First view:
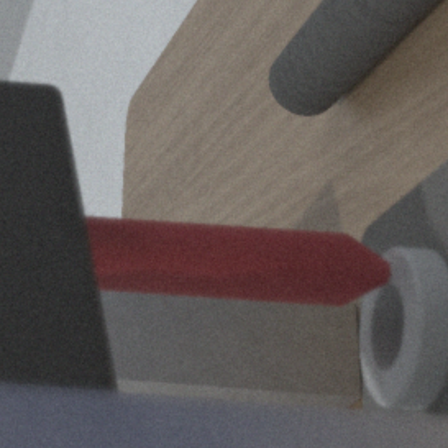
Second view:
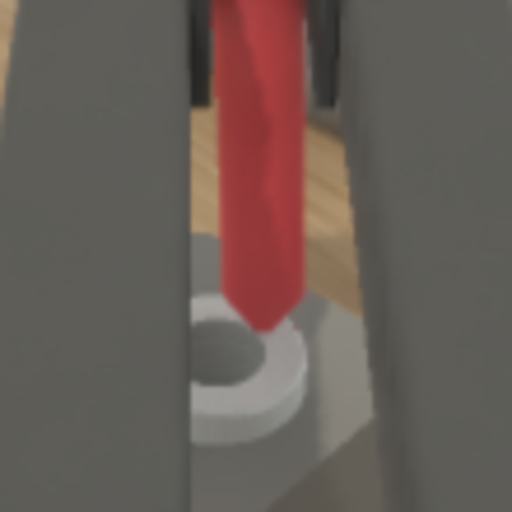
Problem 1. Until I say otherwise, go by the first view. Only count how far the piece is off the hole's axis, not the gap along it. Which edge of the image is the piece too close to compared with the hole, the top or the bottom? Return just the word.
top

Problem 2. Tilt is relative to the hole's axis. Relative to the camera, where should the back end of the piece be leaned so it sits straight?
Toward the camera
